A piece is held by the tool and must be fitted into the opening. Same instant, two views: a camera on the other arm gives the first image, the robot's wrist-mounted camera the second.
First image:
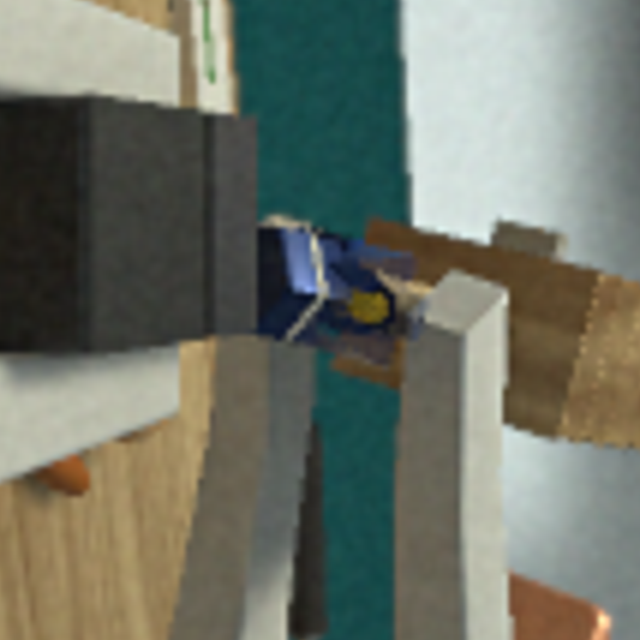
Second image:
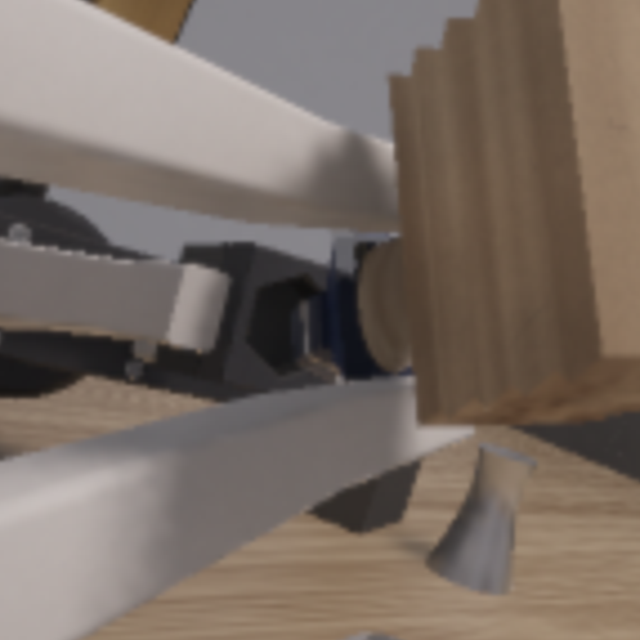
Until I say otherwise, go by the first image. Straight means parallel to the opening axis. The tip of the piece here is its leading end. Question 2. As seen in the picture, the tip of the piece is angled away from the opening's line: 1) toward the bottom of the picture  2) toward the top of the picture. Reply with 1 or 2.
2
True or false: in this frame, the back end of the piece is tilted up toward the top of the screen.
False
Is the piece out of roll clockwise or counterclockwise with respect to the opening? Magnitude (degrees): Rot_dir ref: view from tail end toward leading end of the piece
12.0° counterclockwise
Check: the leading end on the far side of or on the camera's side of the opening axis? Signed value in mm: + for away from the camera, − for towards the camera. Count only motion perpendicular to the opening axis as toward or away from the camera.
1.8
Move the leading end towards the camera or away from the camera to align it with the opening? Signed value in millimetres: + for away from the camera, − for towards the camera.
-1.8
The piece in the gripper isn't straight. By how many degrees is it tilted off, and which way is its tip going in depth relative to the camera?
13.3°, tip away from the camera
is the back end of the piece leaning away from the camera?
no
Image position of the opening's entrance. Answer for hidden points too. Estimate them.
(154, 225)
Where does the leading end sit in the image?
(242, 274)
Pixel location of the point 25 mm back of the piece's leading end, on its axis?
(372, 303)
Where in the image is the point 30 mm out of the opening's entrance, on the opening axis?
(286, 225)
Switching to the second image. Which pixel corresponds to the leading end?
(331, 337)
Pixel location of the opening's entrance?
(293, 327)
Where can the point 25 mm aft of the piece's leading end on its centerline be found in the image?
(412, 295)
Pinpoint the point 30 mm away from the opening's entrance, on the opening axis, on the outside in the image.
(397, 339)
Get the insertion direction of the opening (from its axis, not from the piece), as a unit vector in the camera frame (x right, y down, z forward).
[-0.61, -0.04, 0.79]
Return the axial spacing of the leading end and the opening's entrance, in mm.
21.9
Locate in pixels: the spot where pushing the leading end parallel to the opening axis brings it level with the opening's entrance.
(260, 328)
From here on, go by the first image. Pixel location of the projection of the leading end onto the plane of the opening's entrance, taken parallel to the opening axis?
(140, 281)
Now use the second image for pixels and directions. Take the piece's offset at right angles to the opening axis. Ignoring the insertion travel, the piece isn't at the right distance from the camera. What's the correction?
Move it farther from the camera.
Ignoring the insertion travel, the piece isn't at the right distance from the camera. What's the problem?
It's too close to the camera.
